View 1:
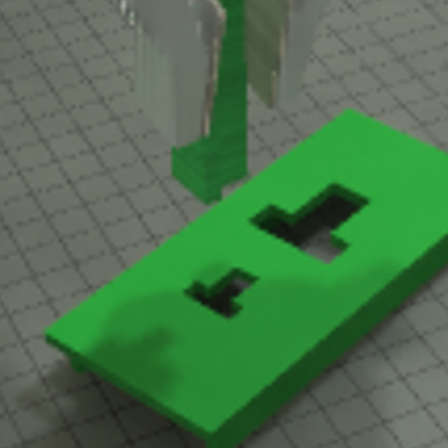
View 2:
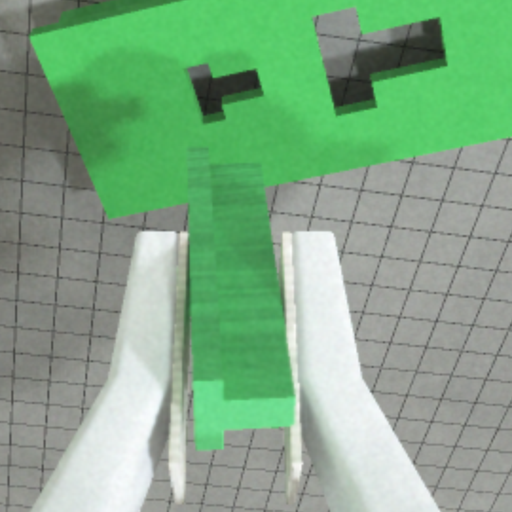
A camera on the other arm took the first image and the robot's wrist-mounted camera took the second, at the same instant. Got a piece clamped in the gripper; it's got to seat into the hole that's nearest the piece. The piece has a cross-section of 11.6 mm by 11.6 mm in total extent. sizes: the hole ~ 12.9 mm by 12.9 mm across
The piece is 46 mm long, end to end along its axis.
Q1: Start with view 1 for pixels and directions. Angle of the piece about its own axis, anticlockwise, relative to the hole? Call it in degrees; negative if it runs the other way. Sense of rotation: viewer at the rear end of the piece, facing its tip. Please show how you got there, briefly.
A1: Across its tip, its midline runs from x=189, y=191 to x=241, y=171
Matched to the hole, that would run from x=194, y=195 to x=235, y=168
So it's rolled about 15° clockwise
Answer: -15

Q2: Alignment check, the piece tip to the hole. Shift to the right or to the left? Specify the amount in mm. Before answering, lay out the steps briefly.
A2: Tip at x=215, y=181, hole at x=226, y=289
Gap along the axis ≈ 26.4 mm
Pushed straight in, it lands at x=223, y=287
Its miss has a component of 2.6 px to the left
Scale that way ≈ 5.04 px/mm
Offset = 2.6 / 5.04 = 0.5 mm
Answer: Right, 0.5 mm

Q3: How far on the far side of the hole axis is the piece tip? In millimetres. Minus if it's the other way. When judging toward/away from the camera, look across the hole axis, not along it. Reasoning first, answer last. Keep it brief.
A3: View 1: tip at x=215, y=181, hole at x=226, y=289
View 2: tip at x=224, y=175, hole at x=226, y=89
Let g be the gap along the axis, d the offset away from view 1's camera, and s the offset to the right in view 1
s ≈ -0.5 mm
In view 1 it looks 20.2 mm out along the axis: 0.75 g + 0.66 d = 20.2
In view 2 it looks 13.6 mm out along the axis: 0.54 g - 0.73 d + 0.42 s = 13.6
Solving: g = 26.4 mm, d = 0.6 mm
Answer: 0.6

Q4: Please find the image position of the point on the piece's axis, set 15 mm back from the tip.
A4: x=212, y=112

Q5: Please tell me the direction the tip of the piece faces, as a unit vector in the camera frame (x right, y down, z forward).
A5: [-0.03, 0.74, 0.67]

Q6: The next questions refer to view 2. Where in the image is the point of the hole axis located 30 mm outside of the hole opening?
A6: x=225, y=193

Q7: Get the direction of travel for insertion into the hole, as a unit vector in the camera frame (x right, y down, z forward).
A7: [0.00, -0.52, 0.85]

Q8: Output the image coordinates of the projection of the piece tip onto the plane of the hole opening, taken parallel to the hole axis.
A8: x=225, y=86

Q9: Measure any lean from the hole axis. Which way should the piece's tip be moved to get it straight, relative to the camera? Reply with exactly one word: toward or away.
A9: toward

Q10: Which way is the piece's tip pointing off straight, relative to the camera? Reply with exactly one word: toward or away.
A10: away
